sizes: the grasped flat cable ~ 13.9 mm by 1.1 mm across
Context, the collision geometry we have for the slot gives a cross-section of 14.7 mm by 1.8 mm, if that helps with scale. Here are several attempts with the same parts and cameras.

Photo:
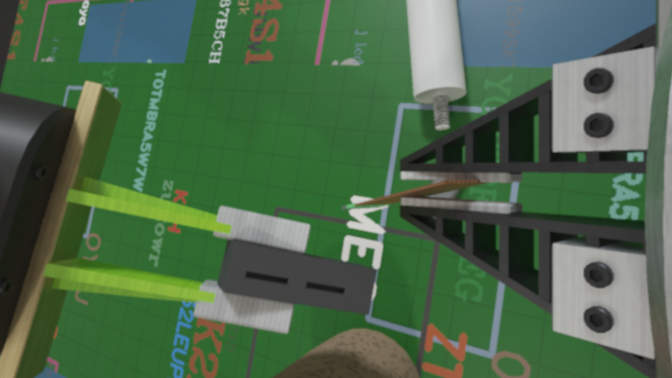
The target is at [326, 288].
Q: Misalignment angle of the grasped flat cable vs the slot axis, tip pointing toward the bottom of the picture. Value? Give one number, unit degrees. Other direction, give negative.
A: 6
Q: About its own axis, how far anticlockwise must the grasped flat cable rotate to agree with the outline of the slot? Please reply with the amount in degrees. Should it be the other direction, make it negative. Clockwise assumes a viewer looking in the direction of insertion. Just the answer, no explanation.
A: -15
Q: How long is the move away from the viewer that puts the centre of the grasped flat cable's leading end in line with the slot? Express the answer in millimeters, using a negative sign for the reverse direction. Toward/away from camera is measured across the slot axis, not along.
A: -4
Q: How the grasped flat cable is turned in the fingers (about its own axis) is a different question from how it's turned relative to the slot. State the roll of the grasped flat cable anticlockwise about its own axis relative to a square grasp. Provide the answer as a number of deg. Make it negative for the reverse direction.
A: 1

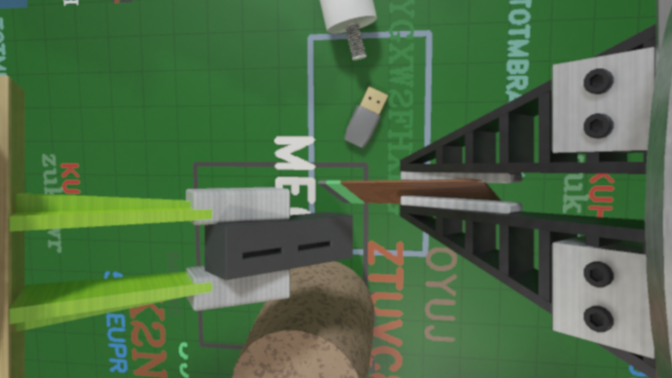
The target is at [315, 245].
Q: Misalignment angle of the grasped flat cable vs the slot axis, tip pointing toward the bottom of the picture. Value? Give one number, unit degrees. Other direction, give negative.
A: 3
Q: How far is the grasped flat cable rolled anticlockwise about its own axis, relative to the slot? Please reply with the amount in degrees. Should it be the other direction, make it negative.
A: -30
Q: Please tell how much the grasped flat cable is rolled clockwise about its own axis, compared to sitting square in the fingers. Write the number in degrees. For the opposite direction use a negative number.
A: 30

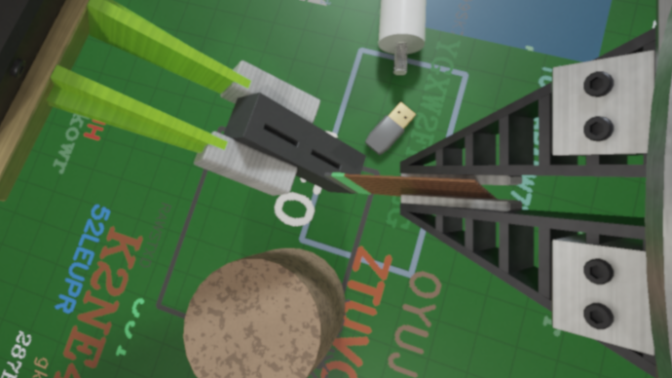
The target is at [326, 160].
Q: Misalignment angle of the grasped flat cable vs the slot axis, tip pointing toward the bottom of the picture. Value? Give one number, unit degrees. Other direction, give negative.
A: -1
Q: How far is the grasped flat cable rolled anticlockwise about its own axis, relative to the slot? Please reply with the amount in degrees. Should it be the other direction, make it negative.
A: -4
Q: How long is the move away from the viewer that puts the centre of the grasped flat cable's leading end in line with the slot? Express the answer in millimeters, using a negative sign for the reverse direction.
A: 4
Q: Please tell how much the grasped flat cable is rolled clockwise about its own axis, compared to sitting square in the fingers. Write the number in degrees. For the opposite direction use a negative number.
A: 27

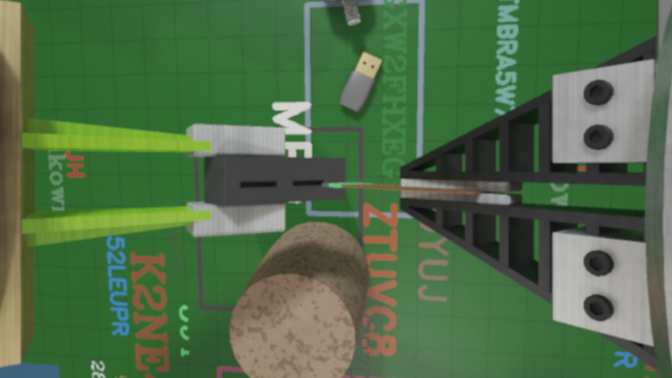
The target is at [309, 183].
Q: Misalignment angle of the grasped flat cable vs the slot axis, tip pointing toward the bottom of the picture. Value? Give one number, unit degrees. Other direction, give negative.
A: 0
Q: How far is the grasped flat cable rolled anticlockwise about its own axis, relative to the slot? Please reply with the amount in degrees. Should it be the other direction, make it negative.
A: 0
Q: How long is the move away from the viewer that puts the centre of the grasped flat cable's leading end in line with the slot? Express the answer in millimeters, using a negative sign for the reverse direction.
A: 0
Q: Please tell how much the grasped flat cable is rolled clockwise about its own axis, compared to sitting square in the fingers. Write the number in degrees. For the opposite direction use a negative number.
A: 0
